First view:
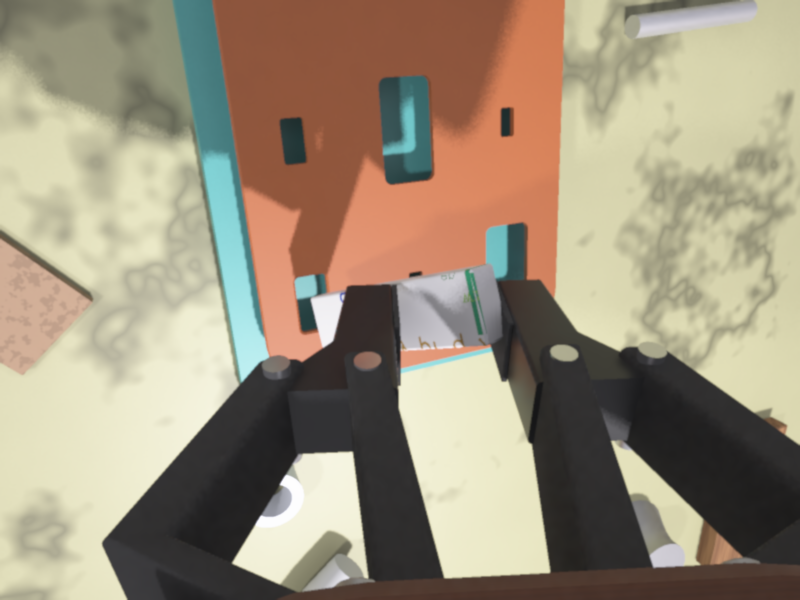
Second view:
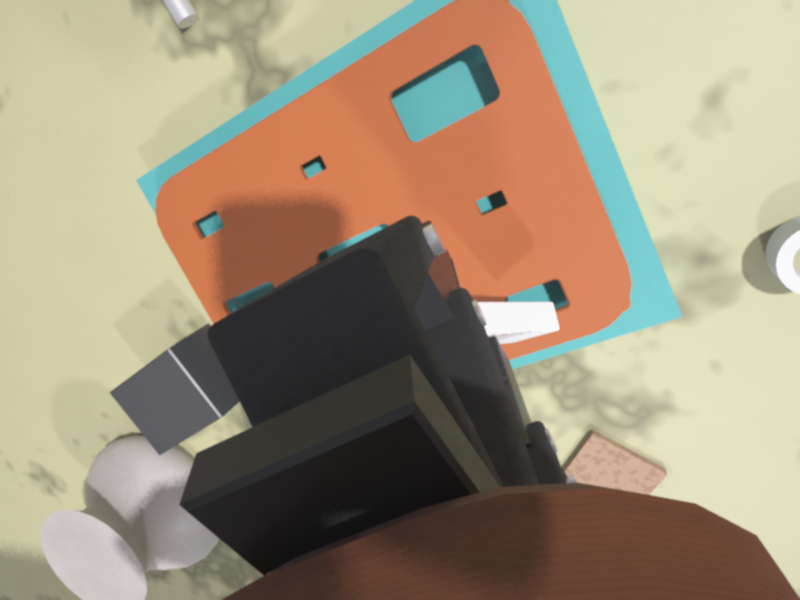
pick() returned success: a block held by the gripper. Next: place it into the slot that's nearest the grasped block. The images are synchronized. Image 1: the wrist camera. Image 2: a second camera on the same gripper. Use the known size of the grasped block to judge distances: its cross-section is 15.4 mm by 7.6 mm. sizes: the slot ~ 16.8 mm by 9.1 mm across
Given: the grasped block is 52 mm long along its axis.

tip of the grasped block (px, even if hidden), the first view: (327, 323)
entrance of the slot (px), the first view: (313, 304)
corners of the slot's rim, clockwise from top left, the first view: (294, 278), (325, 273), (332, 327), (301, 334)
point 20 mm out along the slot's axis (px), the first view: (332, 327)
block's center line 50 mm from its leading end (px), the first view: (481, 304)
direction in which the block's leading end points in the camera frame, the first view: [-0.71, 0.10, 0.70]
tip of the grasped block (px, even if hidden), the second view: (531, 322)
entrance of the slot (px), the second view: (536, 302)
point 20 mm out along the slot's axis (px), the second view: (529, 328)
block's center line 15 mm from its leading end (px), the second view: (500, 324)
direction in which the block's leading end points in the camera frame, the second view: [0.70, 0.00, 0.72]
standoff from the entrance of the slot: 16 mm
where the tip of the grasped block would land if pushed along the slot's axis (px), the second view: (537, 302)
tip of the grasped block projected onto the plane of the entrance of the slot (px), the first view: (313, 304)

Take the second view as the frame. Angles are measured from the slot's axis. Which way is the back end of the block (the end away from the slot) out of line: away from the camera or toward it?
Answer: Toward it

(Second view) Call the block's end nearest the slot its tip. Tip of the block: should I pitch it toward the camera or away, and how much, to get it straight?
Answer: Toward, 13°

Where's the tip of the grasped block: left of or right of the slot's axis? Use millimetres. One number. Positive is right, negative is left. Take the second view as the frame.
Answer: 0

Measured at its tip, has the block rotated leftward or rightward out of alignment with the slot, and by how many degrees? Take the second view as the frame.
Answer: Rightward, 30°

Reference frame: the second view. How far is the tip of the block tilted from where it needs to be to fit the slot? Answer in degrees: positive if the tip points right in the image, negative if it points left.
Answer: +30°

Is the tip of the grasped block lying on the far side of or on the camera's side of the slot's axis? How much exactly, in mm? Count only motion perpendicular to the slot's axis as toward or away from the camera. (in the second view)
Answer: 0 mm

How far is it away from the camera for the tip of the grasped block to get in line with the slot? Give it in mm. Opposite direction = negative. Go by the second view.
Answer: 0

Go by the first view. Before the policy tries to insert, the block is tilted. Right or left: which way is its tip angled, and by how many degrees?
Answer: Left, 25 degrees

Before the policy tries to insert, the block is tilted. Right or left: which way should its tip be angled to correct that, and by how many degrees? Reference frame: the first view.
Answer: Right, 25 degrees
